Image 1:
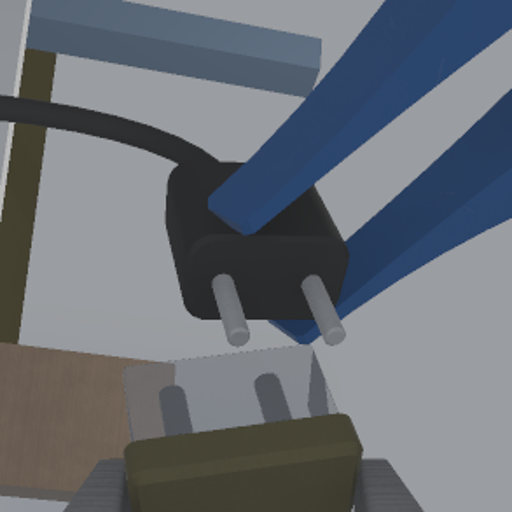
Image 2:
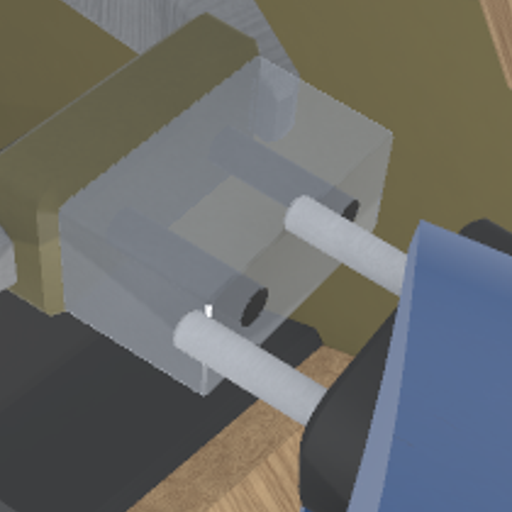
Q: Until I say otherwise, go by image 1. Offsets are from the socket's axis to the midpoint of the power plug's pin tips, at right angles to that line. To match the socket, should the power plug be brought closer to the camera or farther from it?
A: Farther
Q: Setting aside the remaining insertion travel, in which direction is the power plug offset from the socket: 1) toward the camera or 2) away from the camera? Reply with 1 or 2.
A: 1
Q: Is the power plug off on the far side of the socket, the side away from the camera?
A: No
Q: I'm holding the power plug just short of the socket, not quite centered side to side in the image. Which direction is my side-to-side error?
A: Rightward.
